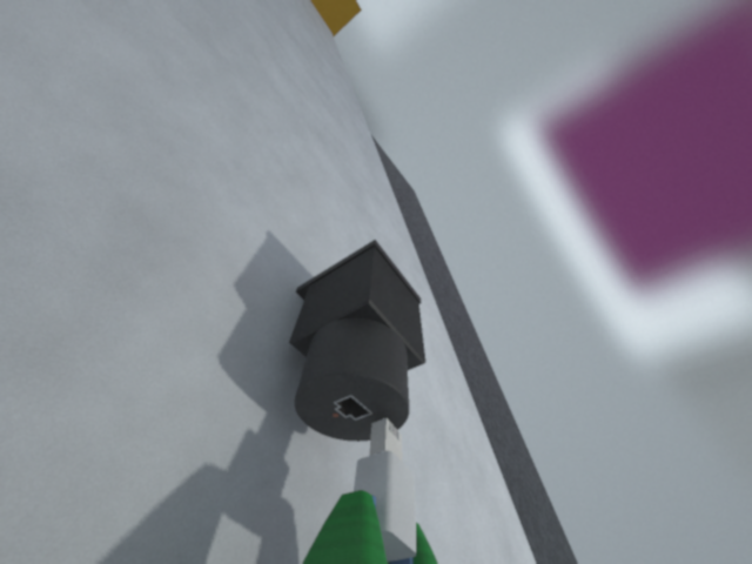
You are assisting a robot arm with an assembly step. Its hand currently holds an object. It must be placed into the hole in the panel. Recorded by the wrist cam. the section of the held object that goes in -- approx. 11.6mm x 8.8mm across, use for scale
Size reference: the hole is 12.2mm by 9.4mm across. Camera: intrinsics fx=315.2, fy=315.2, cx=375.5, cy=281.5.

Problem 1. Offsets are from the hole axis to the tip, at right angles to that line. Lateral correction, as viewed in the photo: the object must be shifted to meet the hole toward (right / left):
Left
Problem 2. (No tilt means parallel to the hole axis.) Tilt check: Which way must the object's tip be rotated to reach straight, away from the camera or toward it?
The tip must be rotated 5° toward the camera.
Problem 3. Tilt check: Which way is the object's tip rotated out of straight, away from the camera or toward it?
The tip is rotated 5° away from the camera.
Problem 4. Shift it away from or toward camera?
Toward
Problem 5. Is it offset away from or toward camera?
Away
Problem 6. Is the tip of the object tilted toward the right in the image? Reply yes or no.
yes
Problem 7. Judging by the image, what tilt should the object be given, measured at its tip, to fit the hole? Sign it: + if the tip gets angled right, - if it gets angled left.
-2°
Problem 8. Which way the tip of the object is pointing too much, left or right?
It points too much to the right.
